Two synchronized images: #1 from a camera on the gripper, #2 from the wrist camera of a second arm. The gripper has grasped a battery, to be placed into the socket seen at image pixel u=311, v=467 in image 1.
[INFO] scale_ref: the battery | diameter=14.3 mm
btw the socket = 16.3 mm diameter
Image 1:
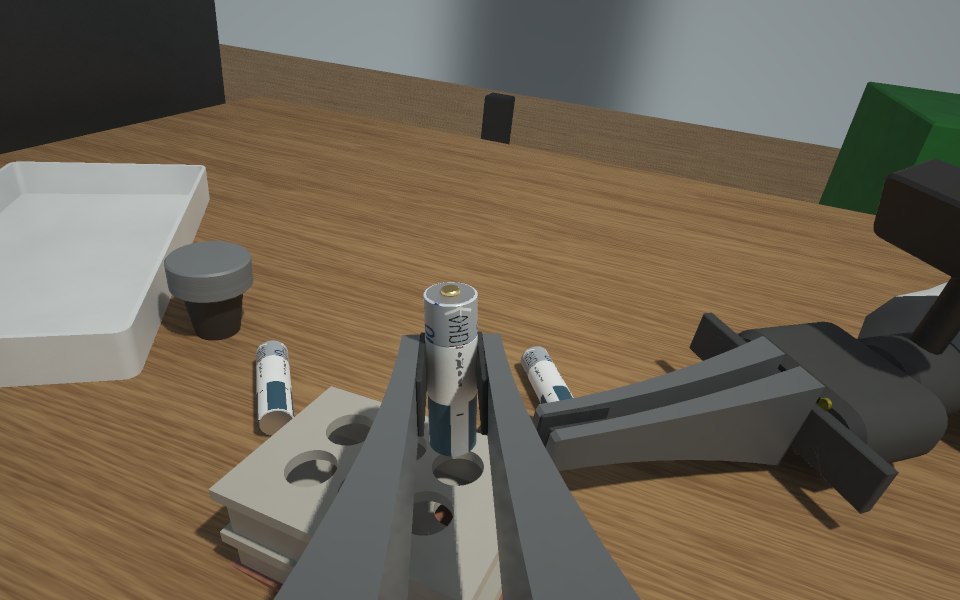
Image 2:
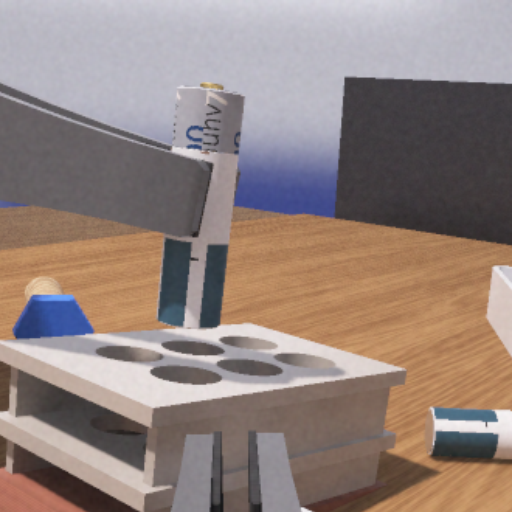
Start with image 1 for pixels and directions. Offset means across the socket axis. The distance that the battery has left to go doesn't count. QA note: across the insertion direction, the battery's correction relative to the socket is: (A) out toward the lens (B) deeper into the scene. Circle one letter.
B
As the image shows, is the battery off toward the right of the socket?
Yes
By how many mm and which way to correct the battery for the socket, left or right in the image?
43 mm left
